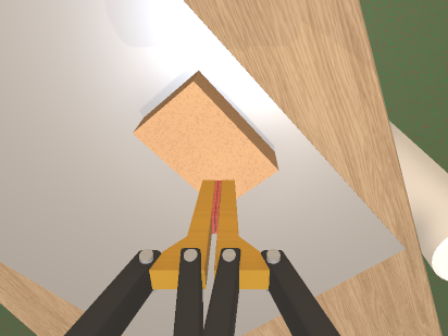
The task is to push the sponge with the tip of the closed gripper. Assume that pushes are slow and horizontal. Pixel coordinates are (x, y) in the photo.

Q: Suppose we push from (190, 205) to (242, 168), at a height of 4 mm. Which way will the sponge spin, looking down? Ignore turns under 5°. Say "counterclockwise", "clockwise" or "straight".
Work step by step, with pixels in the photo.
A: In the photo, it goes mostly right.
The center of mass is at (209, 143). Projected to the push's height, it's at (210, 137).
The push's line passes below the center of mass.
Pushing right, below the center of mass, turns it counterclockwise.
Answer: counterclockwise
